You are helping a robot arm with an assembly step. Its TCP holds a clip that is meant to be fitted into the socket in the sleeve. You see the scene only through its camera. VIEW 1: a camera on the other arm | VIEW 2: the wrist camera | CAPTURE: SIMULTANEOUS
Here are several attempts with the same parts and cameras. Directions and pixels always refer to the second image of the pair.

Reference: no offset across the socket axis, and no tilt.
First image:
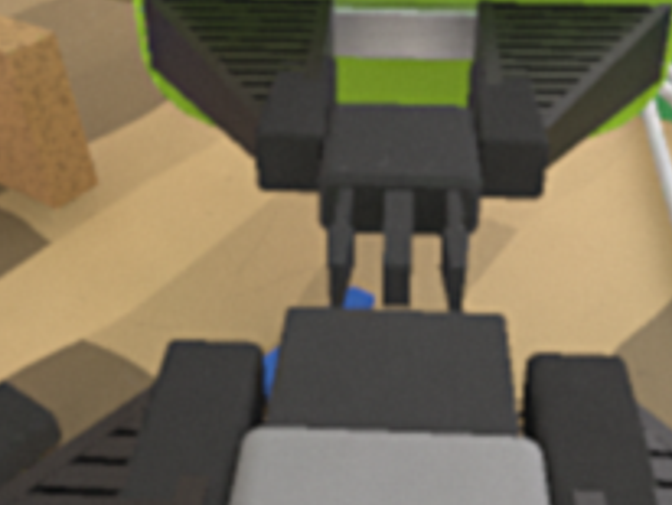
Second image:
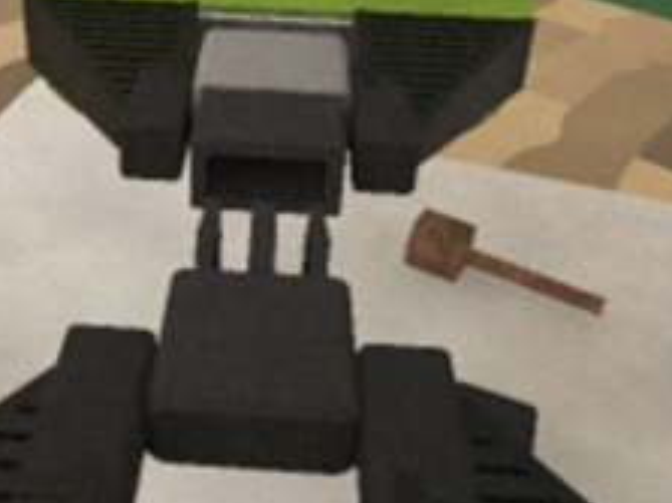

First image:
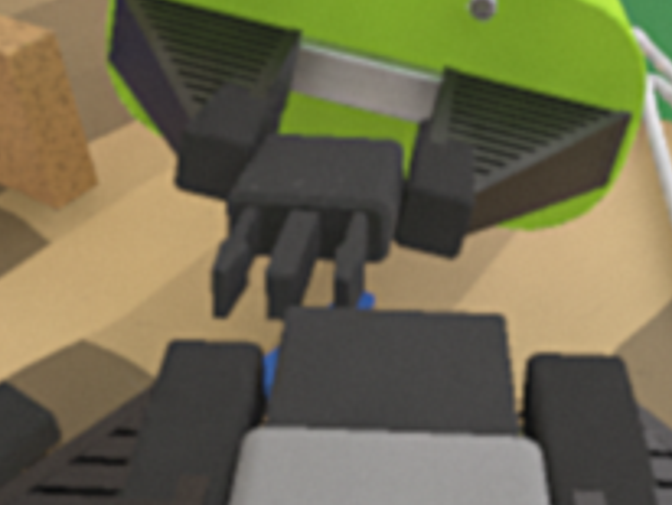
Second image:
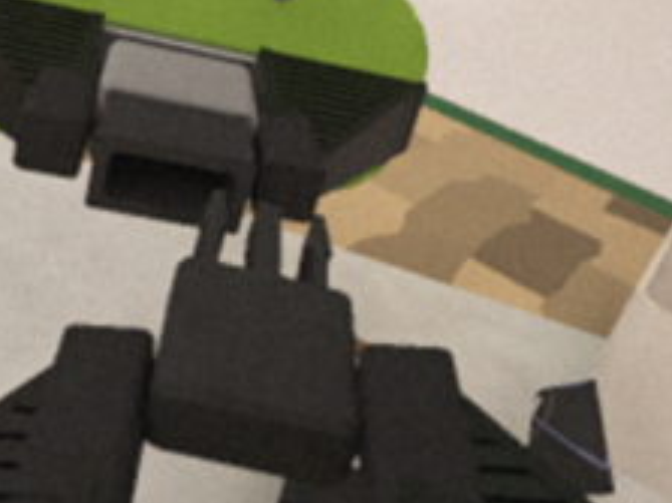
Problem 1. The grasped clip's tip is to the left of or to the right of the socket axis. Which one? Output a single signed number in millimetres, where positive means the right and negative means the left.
12.6
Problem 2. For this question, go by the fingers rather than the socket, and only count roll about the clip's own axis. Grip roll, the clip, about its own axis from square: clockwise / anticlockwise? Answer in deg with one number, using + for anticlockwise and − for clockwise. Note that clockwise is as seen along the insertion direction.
-12
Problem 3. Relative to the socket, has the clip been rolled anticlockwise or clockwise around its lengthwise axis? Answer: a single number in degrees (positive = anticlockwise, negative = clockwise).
-1
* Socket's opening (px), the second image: (169, 185)
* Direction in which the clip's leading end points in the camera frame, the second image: [0.06, -0.49, 0.87]
